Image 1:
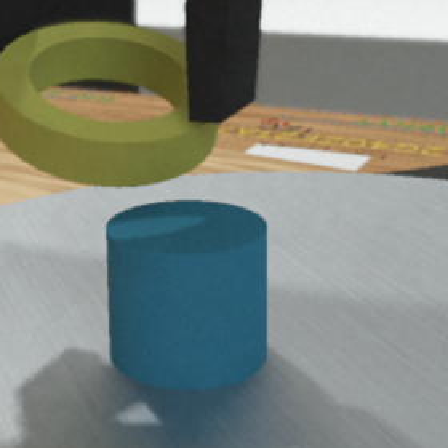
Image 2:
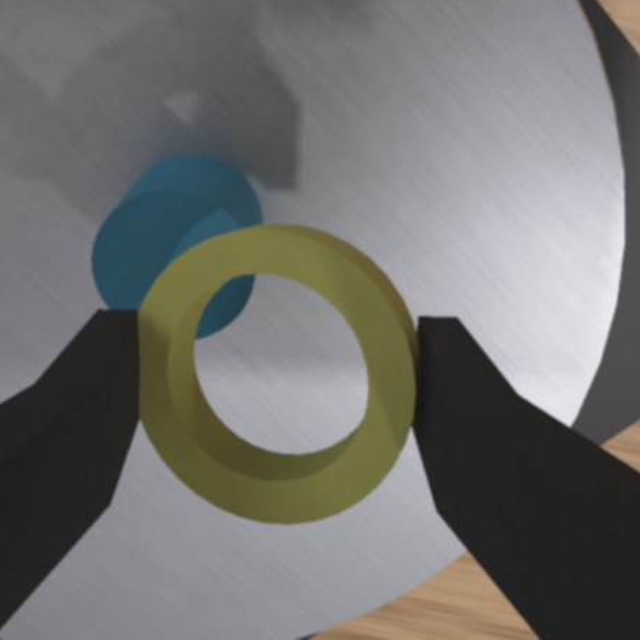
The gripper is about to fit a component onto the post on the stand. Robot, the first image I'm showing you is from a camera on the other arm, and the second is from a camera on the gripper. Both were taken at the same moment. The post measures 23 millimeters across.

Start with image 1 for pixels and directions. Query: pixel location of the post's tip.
[186, 224]

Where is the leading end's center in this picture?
[105, 120]

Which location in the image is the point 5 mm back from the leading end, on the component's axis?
[108, 92]

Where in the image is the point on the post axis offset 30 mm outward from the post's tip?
[182, 16]

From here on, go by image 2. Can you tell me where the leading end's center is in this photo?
[282, 359]

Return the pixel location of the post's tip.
[173, 269]

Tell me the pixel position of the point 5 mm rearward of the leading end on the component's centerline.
[270, 371]

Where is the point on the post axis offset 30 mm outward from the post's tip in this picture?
[119, 392]

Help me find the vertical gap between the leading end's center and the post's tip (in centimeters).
1.26 cm

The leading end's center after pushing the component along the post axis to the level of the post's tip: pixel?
[285, 312]

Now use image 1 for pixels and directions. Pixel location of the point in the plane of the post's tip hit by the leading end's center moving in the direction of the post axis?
[107, 199]

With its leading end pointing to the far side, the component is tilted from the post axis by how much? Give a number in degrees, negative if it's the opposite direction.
20

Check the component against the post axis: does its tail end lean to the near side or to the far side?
Near side

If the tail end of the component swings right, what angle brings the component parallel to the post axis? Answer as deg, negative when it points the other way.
-8

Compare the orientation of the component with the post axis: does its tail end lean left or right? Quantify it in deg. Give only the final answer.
Right, 8°

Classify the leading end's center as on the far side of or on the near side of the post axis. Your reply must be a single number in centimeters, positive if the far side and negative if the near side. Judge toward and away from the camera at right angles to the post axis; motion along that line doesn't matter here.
1.25

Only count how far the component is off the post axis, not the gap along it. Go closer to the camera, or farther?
Closer.
